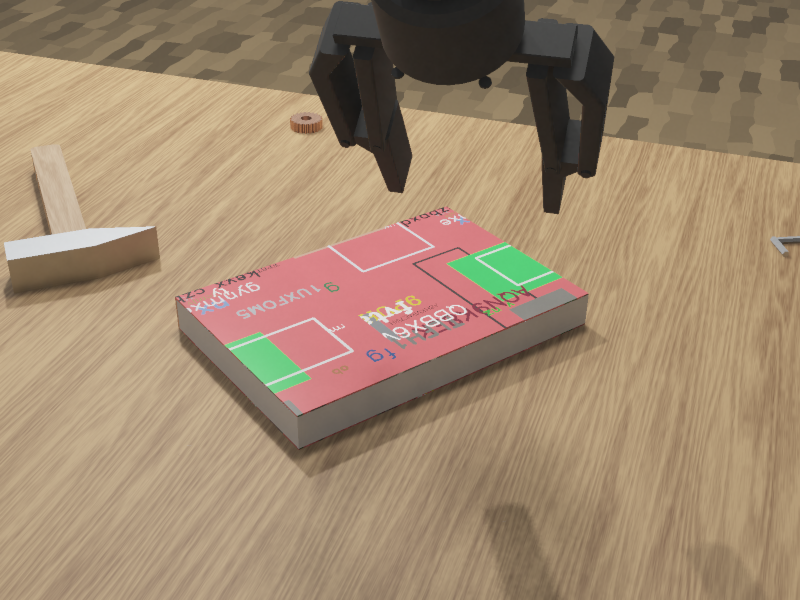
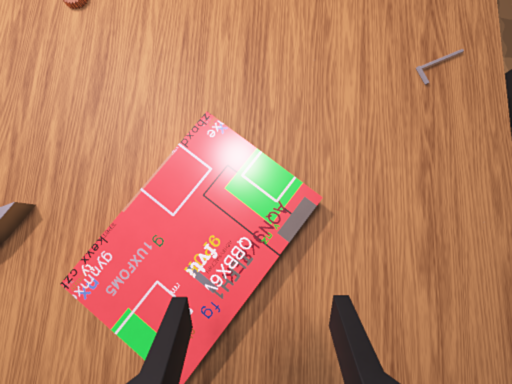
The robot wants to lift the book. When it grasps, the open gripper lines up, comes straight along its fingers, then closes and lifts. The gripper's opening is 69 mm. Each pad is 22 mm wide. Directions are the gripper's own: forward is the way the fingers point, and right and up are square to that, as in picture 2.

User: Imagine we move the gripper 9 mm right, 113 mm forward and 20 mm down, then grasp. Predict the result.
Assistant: A finger hits the book on the way in.

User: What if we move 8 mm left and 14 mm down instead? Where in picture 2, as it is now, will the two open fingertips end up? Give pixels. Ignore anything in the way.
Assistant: (178, 332) and (312, 331)

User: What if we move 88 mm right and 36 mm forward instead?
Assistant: (348, 261) and (461, 260)

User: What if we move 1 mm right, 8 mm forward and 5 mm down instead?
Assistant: (196, 306) and (327, 305)

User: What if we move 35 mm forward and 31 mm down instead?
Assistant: (208, 299) and (312, 298)

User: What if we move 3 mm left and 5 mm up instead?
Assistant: (183, 305) and (326, 304)

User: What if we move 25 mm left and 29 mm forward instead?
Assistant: (159, 271) and (275, 270)

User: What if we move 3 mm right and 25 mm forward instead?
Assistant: (204, 275) and (324, 274)
